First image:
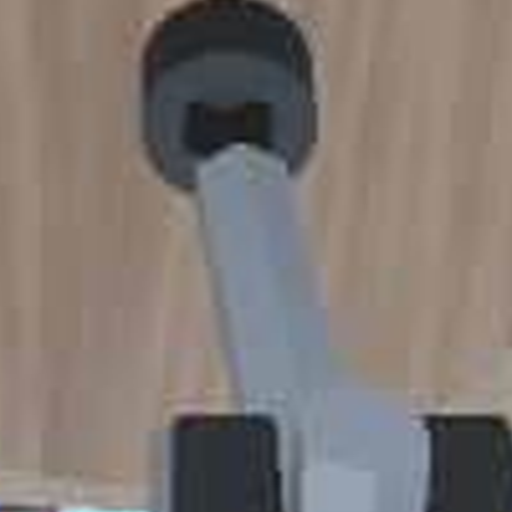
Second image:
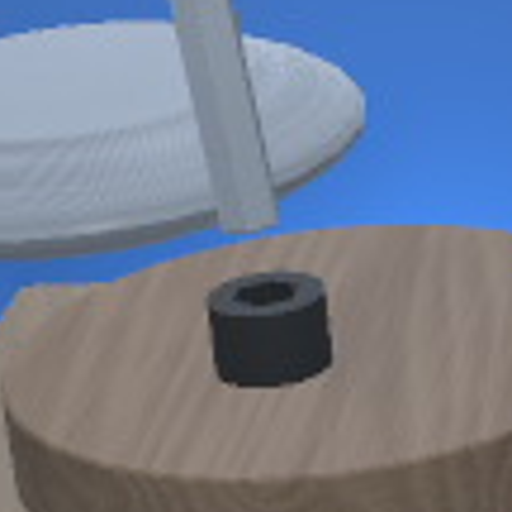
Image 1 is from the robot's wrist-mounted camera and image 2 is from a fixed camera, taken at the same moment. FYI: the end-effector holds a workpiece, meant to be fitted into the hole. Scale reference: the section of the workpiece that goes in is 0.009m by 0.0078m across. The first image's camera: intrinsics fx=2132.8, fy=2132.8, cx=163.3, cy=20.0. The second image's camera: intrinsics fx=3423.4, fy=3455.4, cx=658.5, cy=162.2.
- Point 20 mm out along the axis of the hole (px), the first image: (235, 255)
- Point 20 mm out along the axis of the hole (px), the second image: (249, 157)
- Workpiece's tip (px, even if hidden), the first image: (239, 180)
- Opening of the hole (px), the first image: (228, 128)
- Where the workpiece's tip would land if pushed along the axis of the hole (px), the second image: (260, 297)
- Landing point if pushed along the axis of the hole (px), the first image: (235, 116)
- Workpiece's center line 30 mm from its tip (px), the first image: (290, 403)
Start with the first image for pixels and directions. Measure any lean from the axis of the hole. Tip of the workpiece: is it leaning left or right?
Left.
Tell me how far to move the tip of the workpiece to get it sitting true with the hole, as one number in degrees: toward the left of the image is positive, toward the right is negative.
-6°
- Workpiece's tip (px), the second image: (251, 225)
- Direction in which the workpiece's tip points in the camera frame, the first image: [-0.10, -0.50, 0.86]
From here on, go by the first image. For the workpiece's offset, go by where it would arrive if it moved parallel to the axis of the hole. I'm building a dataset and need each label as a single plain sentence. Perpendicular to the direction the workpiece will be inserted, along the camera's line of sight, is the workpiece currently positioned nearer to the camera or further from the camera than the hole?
It is positioned nearer to the camera.
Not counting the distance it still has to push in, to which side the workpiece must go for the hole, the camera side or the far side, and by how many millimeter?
To the far side, 1 mm.
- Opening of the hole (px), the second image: (265, 293)
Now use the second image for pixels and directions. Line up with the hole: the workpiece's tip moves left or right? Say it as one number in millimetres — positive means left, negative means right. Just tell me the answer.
-1
